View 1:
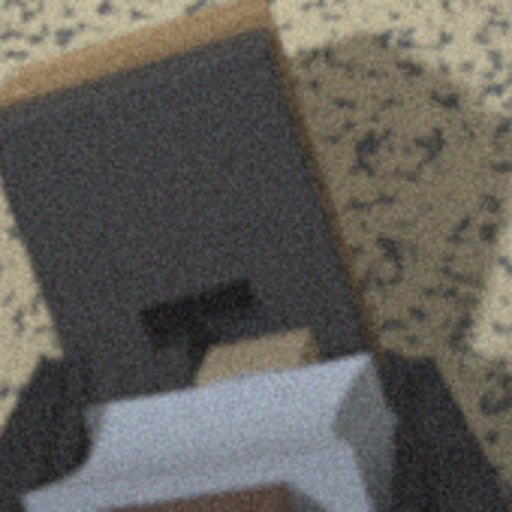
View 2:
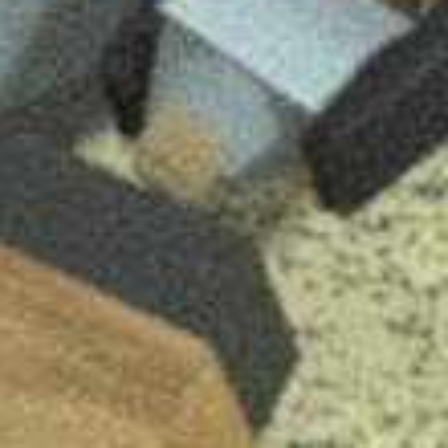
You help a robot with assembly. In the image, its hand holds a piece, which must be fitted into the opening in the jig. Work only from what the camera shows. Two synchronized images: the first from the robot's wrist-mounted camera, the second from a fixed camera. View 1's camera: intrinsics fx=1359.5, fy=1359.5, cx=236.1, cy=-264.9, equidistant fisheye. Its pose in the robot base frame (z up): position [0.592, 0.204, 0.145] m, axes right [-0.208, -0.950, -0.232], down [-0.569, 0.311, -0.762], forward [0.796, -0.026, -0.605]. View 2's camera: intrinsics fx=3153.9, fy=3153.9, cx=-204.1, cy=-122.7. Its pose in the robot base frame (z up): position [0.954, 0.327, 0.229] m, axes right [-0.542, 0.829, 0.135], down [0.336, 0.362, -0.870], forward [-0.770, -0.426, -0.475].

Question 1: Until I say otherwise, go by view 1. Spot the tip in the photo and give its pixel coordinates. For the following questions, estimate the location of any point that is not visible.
(278, 373)
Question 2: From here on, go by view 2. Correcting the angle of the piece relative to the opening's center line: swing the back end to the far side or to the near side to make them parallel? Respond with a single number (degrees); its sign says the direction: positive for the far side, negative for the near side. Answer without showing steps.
3
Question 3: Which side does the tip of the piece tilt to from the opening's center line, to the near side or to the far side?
far side
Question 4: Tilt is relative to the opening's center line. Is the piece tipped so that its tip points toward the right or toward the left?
Its tip points toward the left.
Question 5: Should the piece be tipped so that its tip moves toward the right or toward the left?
Its tip should move toward the right.
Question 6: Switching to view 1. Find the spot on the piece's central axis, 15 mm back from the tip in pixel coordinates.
(251, 446)
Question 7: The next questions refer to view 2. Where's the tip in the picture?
(160, 196)
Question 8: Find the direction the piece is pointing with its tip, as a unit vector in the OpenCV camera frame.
[-0.65, 0.73, -0.18]
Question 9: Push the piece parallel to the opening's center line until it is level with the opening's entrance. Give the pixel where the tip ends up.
(132, 249)
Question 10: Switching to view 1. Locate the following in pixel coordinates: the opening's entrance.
(212, 345)
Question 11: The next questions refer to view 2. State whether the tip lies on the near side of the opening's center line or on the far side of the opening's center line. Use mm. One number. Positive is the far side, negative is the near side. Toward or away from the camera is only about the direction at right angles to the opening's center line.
3.9
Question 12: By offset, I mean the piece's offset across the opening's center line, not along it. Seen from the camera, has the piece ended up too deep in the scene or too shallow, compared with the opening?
Too deep
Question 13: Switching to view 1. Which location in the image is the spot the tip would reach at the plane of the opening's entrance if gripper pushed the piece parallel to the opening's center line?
(275, 347)
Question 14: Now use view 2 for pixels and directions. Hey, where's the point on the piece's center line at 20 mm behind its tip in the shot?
(265, 71)
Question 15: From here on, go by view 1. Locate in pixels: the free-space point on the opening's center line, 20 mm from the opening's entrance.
(209, 423)
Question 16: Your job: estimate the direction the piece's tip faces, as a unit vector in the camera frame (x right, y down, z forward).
[0.18, 0.00, 0.98]
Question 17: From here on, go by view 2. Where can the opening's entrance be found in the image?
(174, 265)
